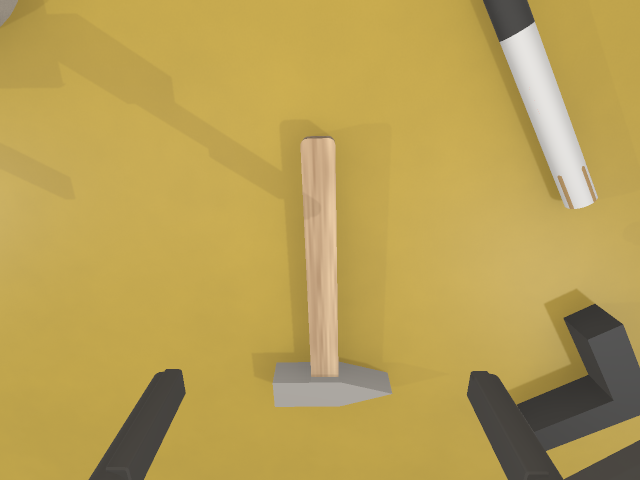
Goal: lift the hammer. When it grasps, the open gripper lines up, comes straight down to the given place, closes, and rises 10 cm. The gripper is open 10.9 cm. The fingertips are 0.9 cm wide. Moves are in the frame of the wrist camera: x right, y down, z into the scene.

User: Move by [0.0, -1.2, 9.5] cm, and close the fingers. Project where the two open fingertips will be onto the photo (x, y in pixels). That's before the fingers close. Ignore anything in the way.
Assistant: [238, 305] and [406, 306]

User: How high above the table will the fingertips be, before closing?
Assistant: 0.7 cm

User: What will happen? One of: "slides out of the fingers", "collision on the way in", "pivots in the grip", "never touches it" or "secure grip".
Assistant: secure grip

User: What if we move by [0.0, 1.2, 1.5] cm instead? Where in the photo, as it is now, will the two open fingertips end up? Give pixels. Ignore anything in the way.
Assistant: [197, 395] and [453, 397]

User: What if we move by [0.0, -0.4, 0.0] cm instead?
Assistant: [184, 369] and [468, 371]

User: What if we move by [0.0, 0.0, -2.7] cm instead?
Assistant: [151, 415] and [504, 418]

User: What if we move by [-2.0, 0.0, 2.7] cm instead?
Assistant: [163, 358] and [400, 359]

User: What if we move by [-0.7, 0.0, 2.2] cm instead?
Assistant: [188, 361] and [432, 363]

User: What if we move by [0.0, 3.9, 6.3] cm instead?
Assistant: [226, 406] and [421, 408]

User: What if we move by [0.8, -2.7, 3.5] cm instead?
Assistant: [228, 296] and [455, 297]
